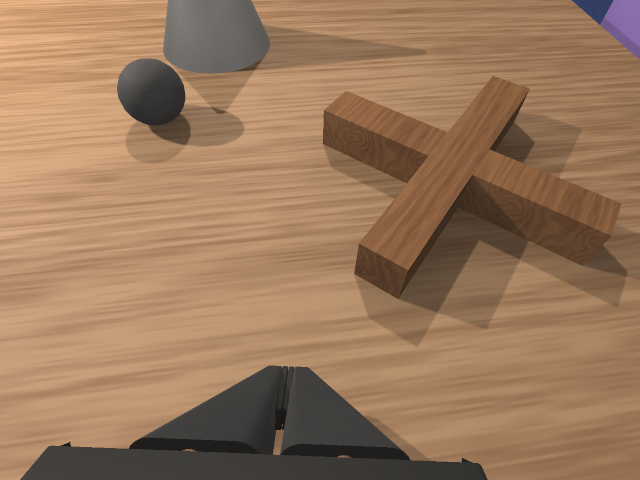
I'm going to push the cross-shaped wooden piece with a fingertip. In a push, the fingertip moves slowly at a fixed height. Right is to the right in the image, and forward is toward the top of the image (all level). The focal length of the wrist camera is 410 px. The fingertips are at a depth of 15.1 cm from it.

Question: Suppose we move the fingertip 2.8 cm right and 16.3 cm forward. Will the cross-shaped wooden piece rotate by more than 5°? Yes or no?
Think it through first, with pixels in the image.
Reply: The push goes from (288, 375) to (346, 109).
In the image, it goes mostly up.
The center of mass is at (452, 169).
The push's line passes left of the center of mass.
Pushing up, left of the center of mass, turns it clockwise.
Answer: Yes
